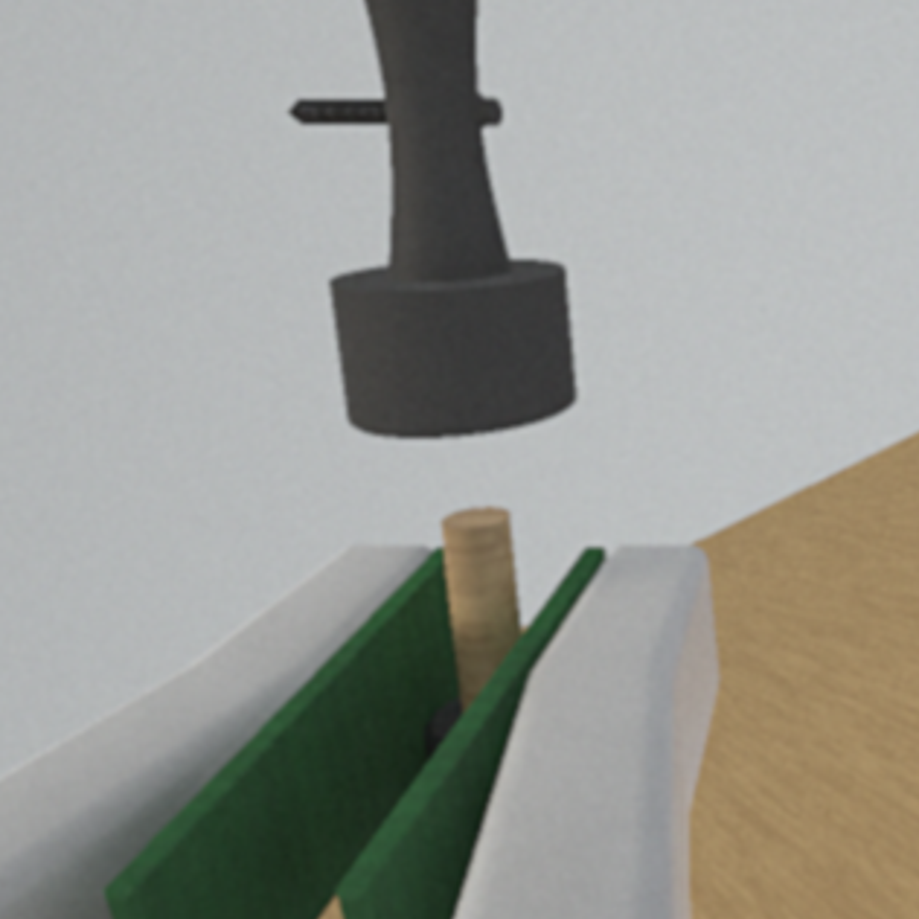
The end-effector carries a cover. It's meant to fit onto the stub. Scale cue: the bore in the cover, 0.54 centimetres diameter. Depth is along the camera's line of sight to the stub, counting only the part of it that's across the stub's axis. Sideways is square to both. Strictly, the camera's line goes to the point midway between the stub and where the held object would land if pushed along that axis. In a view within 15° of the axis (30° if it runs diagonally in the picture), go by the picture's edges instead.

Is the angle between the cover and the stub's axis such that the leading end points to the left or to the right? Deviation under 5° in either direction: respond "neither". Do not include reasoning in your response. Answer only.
neither

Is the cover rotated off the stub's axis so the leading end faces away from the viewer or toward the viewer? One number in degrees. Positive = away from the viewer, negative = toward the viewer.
0.0

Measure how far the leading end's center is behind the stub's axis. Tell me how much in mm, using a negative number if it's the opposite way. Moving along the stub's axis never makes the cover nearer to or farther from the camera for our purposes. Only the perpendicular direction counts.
-11.3

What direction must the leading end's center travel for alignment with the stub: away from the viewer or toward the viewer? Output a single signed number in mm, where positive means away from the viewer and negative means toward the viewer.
+11.3
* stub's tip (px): (475, 517)
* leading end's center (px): (466, 410)
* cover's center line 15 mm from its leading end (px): (442, 190)
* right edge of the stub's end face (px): (509, 512)
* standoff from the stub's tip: 11.5 mm
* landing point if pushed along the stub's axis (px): (483, 567)
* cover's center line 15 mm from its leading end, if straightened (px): (442, 190)
